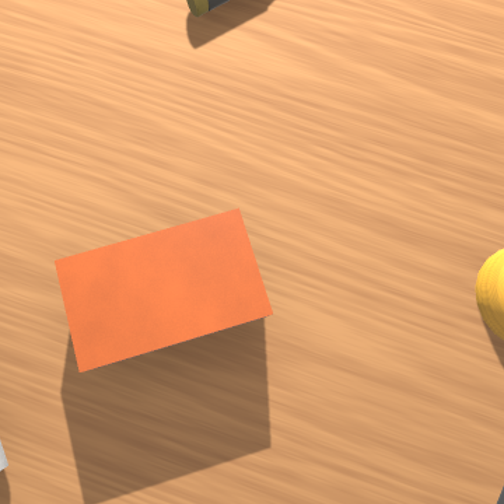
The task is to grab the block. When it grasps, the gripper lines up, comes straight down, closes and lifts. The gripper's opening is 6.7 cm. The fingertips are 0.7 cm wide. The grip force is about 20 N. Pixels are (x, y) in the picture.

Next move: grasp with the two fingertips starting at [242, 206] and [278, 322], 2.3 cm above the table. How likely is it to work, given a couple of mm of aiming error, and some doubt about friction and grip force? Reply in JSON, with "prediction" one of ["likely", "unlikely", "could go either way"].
{"prediction": "unlikely"}
